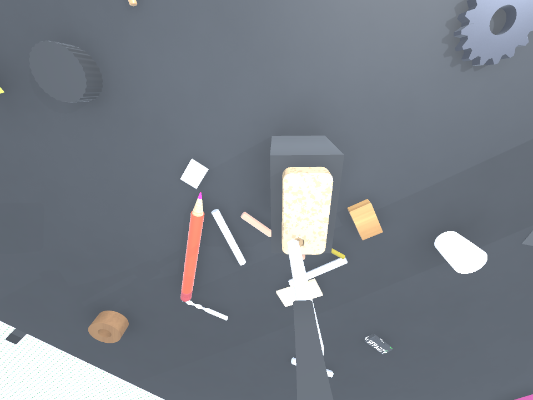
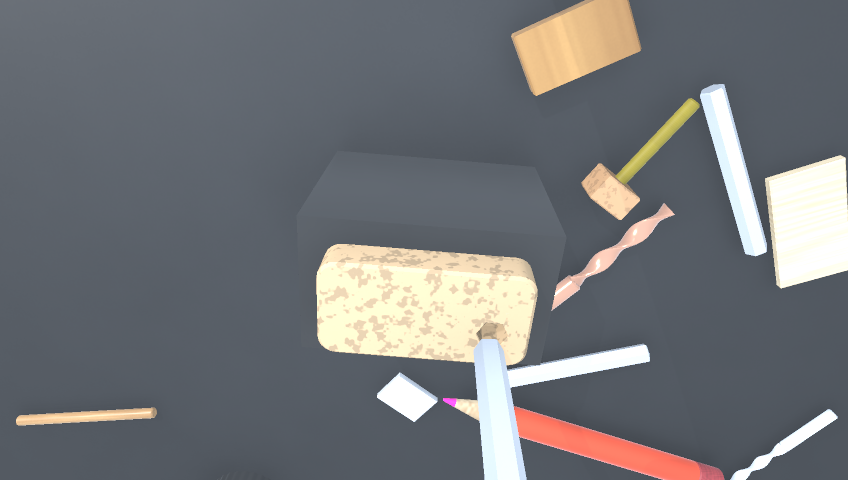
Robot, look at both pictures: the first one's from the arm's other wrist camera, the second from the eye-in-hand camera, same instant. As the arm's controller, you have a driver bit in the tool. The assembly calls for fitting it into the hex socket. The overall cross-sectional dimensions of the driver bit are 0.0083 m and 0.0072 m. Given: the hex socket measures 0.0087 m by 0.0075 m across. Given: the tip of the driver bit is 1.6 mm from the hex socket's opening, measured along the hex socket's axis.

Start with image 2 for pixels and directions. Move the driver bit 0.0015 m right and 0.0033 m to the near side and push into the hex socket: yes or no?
No. Tilt the driver bit's back end 3.2° to the far side, pivoting on its tip. Turn it 3.9° clockwise, as seen from its back end. Then make that move, and slide it straight in.
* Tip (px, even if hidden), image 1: (292, 243)
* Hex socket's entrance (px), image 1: (298, 243)
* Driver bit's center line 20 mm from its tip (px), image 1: (297, 264)
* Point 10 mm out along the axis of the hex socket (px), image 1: (299, 252)
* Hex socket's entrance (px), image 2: (492, 335)
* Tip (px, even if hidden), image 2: (488, 349)
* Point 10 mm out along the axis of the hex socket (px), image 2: (495, 358)
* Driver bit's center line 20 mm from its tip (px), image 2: (494, 396)
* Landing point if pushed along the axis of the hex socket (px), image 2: (487, 345)
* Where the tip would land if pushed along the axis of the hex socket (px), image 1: (292, 242)
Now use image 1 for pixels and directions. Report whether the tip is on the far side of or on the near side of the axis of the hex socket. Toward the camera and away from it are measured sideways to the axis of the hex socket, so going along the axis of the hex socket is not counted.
Near side
